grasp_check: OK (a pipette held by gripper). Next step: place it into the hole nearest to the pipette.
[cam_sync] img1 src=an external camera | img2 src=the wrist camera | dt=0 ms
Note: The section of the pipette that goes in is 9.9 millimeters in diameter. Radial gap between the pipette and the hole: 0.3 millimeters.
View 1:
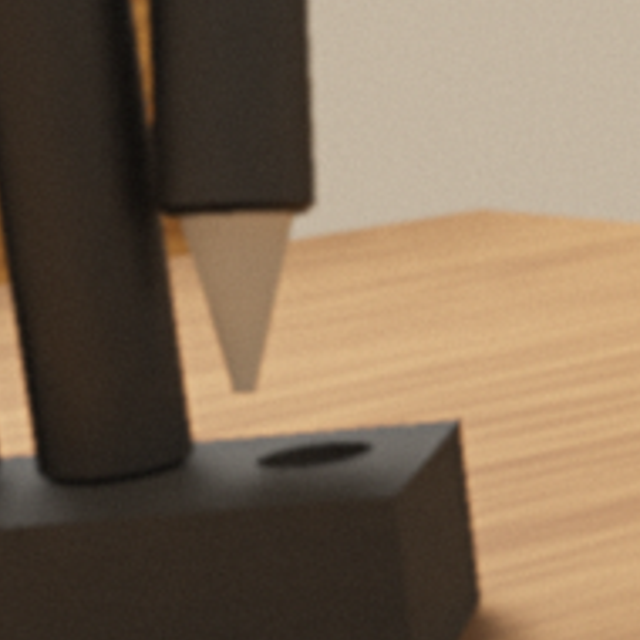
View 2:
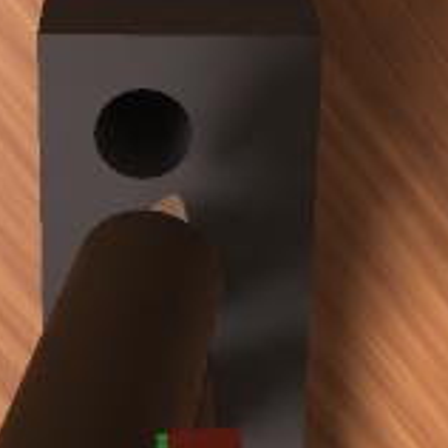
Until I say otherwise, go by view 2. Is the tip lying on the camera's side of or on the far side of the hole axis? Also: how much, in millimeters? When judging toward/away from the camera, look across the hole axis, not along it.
far side, 4.7 mm
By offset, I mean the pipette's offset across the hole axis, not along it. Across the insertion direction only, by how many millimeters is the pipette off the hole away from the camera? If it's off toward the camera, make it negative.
+4.7 mm
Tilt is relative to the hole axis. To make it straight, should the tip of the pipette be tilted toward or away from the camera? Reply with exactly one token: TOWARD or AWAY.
TOWARD
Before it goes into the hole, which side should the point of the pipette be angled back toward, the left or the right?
It should be angled back toward the left.
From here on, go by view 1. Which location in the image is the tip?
x=244, y=393
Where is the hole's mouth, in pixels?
x=314, y=454
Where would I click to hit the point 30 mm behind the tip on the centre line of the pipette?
x=230, y=53
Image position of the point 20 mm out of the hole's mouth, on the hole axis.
x=286, y=234
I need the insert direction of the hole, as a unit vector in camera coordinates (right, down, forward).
[0.10, 0.98, 0.16]
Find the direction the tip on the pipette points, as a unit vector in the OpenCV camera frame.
[0.04, 1.00, 0.01]
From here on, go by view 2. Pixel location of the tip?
x=172, y=203
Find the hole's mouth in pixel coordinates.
x=143, y=134
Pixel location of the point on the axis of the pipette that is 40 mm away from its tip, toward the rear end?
x=101, y=420
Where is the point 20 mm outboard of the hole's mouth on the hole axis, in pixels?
x=142, y=225
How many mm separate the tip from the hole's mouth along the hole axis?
6.6 mm
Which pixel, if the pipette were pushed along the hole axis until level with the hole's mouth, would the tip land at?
x=172, y=174
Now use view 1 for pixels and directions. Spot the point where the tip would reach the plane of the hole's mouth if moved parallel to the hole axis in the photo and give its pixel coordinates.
x=254, y=466
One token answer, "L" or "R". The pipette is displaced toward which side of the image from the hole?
L
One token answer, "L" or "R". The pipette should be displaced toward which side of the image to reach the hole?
R
